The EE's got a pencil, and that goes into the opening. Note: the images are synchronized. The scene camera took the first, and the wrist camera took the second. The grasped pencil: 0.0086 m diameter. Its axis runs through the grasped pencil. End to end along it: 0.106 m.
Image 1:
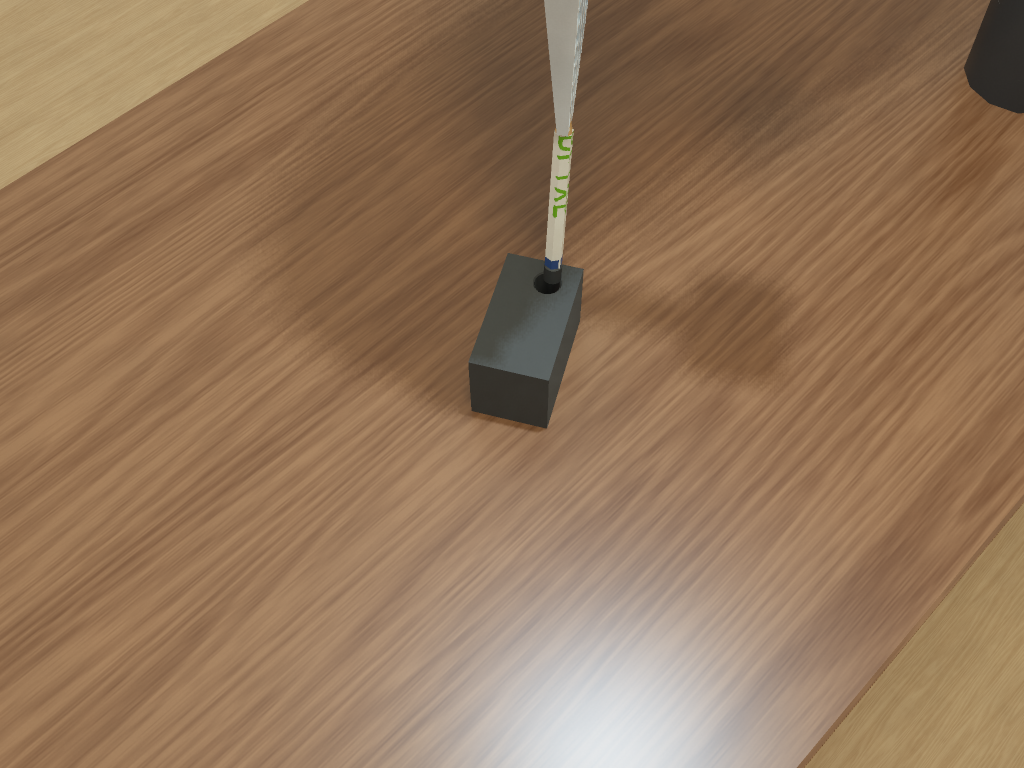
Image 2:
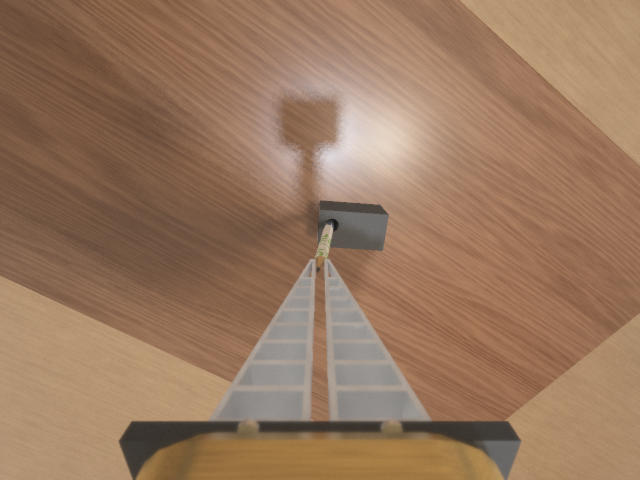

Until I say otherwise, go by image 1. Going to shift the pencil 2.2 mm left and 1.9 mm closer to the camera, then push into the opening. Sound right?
No. Swing the pencil's rear end 5.8 deg closer to the camera, pivoting on its leading end. Then make that move, and guide it straight in.
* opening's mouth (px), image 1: (547, 282)
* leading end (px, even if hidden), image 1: (552, 279)
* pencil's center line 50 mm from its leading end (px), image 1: (558, 200)
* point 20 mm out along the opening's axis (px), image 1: (548, 256)
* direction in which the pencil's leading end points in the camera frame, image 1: [-0.03, 0.63, 0.78]
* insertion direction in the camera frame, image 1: [0.01, 0.55, 0.84]
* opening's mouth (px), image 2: (332, 225)
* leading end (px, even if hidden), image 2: (329, 223)
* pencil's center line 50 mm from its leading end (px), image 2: (325, 241)
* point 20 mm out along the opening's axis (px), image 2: (332, 231)
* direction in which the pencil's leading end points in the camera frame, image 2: [0.10, -0.34, 0.94]
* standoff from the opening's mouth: 0.5 mm
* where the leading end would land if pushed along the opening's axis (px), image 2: (329, 223)
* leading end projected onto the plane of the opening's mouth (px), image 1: (552, 279)
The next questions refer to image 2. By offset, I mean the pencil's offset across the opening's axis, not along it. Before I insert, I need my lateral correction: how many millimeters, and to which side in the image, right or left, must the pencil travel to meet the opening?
1.9 mm, right
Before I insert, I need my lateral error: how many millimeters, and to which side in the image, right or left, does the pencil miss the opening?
1.9 mm, left
